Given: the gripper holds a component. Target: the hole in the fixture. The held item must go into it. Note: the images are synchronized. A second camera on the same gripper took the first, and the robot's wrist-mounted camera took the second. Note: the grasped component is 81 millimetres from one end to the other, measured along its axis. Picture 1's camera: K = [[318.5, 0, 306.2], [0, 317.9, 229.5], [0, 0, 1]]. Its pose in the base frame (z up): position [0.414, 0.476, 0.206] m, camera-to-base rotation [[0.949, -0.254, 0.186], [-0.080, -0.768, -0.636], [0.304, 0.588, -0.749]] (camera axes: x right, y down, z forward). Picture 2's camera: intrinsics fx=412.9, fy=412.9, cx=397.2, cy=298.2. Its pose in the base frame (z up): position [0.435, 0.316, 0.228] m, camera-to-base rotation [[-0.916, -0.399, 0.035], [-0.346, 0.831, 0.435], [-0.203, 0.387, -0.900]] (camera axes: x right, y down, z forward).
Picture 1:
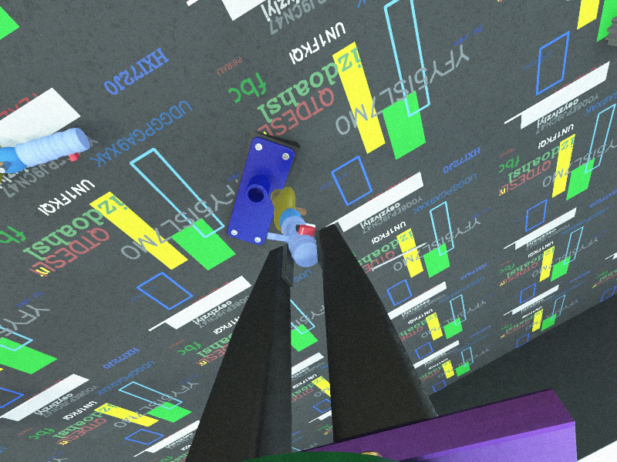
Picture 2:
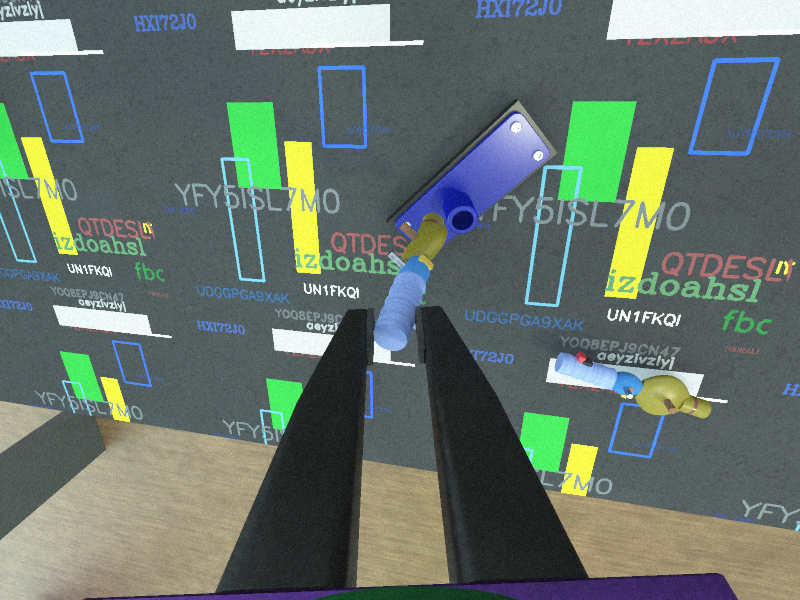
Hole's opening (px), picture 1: (255, 195)
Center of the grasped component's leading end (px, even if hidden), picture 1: (278, 196)
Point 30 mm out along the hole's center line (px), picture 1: (247, 216)
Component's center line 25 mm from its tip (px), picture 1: (284, 209)
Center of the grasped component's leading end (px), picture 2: (433, 221)
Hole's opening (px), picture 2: (462, 220)
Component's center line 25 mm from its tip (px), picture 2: (423, 249)
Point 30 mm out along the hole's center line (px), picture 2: (474, 252)
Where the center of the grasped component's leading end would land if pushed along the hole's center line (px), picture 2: (431, 213)
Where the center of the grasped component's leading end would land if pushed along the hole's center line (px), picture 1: (279, 191)
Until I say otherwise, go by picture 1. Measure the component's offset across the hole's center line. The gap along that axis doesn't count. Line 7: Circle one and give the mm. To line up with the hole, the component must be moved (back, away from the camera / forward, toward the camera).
Back, away from the camera, 8.2 mm
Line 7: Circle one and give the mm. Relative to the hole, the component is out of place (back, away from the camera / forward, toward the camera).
Forward, toward the camera, 8.2 mm
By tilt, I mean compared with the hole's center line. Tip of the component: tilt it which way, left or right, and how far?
11.4° to the right
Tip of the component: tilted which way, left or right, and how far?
11.4° to the left
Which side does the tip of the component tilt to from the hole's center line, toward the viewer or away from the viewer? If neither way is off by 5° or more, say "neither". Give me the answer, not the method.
Away
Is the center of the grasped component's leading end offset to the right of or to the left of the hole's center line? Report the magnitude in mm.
Right, 13.9 mm
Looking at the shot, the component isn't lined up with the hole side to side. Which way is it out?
Right
